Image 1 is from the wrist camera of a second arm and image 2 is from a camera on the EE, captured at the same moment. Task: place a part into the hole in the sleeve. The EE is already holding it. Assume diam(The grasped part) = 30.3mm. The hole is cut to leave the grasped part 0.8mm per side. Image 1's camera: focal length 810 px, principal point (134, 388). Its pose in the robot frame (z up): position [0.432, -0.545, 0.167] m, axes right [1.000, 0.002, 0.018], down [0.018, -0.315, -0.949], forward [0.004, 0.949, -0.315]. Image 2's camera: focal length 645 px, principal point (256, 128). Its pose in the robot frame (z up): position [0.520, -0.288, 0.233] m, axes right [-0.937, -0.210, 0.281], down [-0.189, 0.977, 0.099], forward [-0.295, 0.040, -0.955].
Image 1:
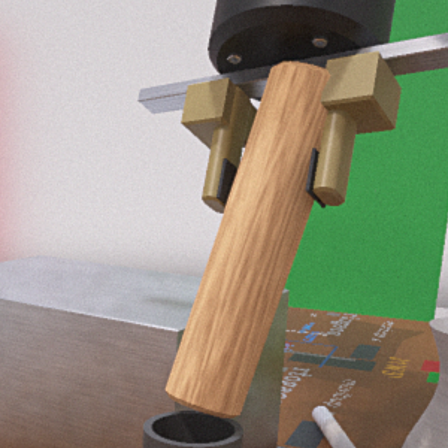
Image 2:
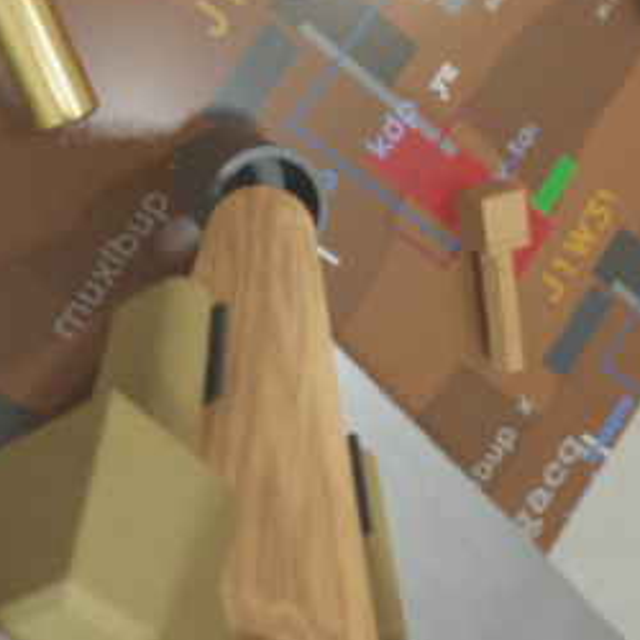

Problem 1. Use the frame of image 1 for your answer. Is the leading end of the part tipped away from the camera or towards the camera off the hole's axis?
Towards

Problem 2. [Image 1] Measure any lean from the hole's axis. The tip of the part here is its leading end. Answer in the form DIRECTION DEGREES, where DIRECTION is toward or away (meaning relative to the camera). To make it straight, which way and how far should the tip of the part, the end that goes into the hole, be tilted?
away 11

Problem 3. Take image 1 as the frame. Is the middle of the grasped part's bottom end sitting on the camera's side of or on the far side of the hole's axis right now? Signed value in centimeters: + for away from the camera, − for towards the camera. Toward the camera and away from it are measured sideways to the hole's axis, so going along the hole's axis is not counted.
0.65

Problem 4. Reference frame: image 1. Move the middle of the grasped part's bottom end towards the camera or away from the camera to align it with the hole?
Towards

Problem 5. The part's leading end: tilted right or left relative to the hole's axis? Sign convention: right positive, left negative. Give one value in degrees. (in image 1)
-16

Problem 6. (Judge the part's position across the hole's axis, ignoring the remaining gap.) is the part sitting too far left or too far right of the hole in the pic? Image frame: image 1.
too far right
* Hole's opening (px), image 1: (193, 427)
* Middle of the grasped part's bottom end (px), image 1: (200, 406)
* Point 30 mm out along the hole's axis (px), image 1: (196, 351)
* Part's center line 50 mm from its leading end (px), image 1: (243, 281)
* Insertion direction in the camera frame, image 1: [-0.02, 0.95, 0.31]
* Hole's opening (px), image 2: (269, 210)
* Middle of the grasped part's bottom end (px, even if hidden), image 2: (260, 235)
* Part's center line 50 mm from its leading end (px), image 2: (253, 321)
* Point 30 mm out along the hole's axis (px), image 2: (305, 237)
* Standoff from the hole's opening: 0.65 cm
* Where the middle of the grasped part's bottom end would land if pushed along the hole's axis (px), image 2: (254, 229)
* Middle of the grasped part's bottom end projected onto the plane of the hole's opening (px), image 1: (200, 422)
